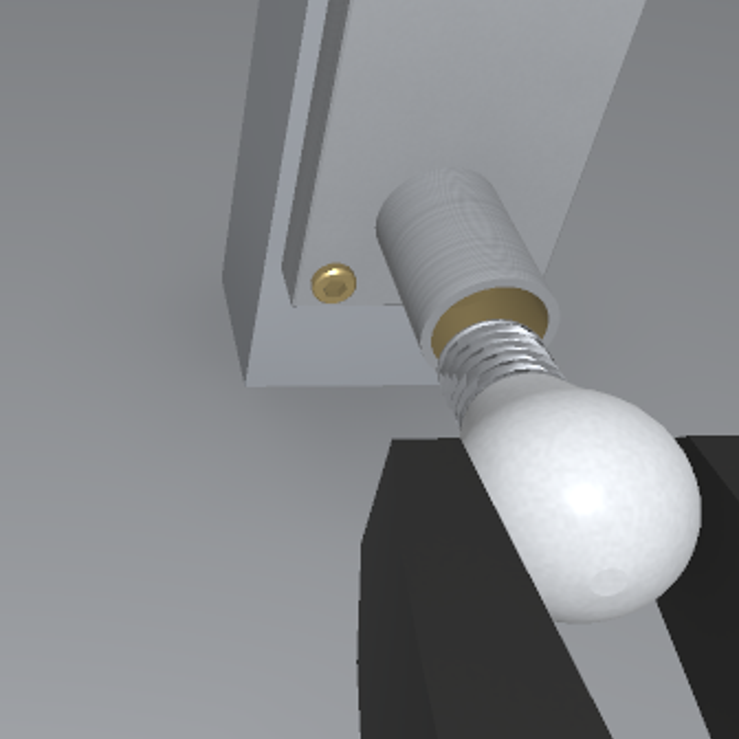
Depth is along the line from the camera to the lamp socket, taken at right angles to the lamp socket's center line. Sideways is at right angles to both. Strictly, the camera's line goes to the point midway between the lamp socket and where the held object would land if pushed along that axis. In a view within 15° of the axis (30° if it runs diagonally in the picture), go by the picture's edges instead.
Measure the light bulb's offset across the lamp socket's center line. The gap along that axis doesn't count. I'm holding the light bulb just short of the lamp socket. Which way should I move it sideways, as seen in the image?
Right.

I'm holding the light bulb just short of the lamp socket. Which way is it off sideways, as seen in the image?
Left.

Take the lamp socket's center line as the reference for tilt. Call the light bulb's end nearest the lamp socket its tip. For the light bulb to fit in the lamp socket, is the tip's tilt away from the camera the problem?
Yes

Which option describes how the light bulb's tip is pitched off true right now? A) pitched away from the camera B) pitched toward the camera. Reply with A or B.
A
